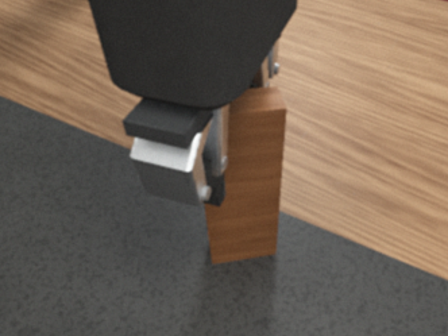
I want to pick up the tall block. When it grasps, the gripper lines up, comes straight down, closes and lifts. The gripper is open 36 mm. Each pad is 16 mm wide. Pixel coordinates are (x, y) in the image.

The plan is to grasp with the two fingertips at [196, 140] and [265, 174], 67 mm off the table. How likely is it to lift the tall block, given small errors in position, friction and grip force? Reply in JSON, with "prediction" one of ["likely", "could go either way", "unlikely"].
{"prediction": "could go either way"}
